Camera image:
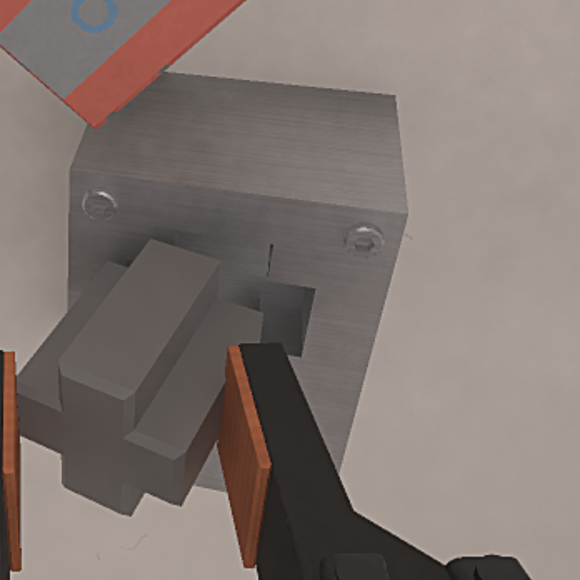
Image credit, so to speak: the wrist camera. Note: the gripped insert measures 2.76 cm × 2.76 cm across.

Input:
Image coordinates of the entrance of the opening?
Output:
(213, 308)
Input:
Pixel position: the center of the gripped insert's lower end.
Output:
(183, 308)
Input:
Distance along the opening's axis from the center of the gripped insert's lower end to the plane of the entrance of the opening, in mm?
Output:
3.7 mm
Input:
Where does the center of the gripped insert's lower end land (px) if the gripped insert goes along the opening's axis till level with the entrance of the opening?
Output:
(186, 294)
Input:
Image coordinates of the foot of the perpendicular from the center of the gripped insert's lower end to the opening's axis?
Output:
(211, 322)
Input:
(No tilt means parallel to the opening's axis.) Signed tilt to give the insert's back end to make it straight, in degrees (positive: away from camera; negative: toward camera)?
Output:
-2°
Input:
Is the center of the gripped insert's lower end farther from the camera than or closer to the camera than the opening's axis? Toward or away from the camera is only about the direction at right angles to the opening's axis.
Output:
Closer
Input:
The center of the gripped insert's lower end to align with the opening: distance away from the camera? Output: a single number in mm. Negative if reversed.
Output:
2.1
